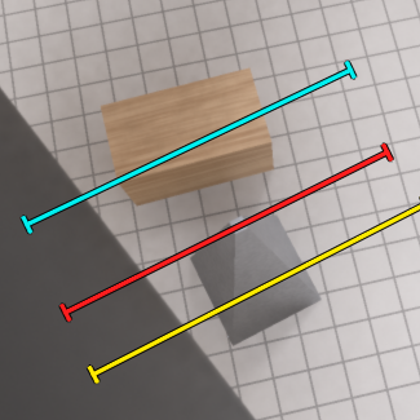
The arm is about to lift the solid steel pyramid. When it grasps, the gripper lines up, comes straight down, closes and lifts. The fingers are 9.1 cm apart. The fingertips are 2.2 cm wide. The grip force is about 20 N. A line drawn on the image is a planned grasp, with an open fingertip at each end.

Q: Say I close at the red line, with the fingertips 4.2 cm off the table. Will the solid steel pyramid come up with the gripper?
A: Yes.
